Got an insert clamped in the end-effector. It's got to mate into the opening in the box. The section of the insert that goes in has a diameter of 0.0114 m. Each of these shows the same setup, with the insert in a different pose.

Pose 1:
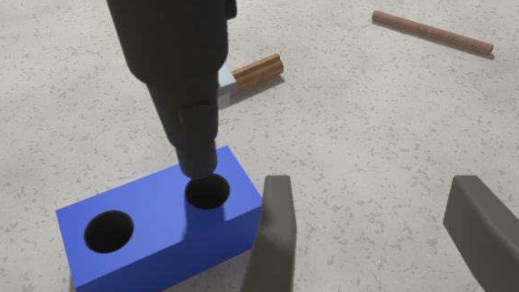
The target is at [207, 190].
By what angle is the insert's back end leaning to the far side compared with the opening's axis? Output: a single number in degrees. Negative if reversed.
-10
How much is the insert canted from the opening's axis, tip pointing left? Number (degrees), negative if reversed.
-2

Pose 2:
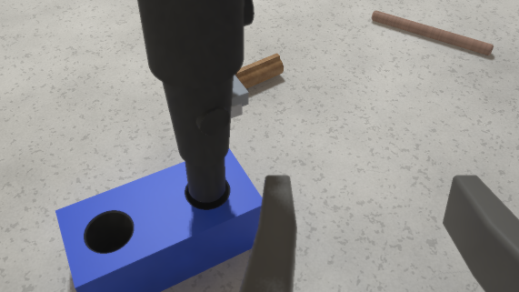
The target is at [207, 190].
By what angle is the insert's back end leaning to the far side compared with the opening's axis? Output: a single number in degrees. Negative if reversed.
0
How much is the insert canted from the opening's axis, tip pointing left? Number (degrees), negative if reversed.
0

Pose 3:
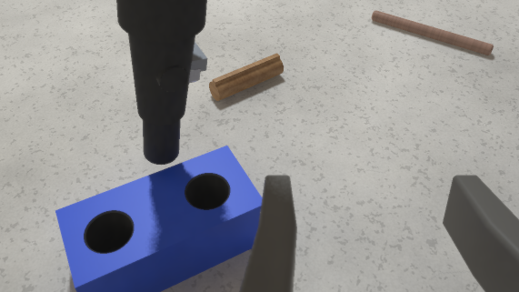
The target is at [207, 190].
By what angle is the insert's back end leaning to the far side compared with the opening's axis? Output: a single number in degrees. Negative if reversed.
1
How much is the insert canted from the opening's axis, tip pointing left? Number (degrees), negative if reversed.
7

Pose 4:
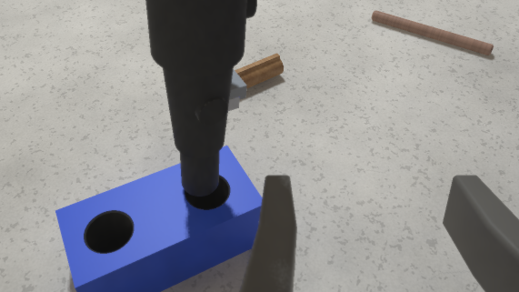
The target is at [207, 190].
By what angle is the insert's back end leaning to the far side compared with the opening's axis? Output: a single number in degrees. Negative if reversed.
1
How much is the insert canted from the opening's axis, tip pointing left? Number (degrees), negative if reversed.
3

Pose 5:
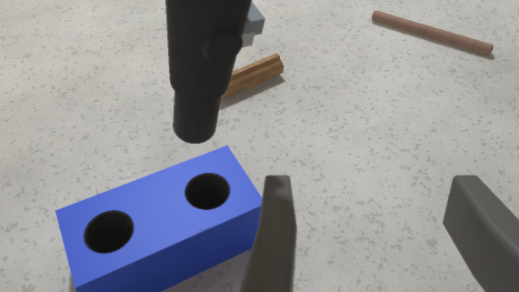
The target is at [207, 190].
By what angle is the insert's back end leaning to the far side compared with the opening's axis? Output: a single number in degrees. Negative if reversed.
-7
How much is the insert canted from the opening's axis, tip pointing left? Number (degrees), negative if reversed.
7

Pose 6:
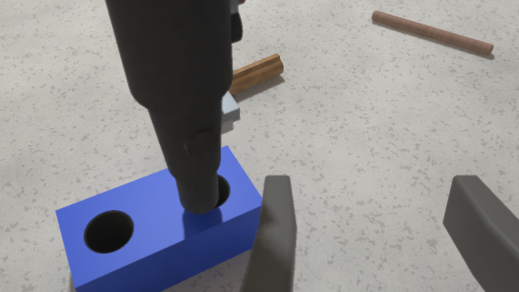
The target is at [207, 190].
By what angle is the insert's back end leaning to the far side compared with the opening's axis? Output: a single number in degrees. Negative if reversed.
-5
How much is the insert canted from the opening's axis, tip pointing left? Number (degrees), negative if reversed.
-1

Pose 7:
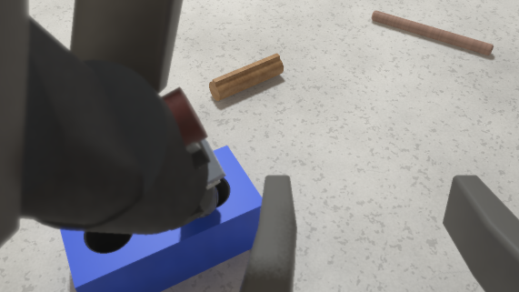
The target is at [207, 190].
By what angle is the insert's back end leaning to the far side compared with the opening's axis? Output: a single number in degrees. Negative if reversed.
-30
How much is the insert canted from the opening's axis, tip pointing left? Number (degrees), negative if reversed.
-10

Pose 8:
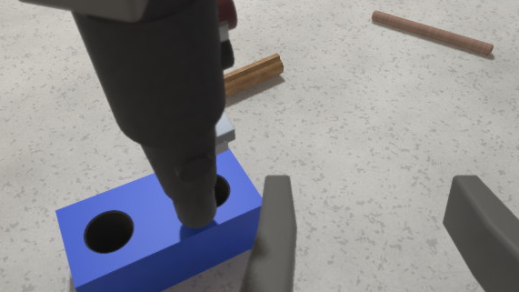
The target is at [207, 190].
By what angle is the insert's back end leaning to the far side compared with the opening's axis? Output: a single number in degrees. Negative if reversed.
-9
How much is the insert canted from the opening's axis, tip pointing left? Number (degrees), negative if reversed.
-3
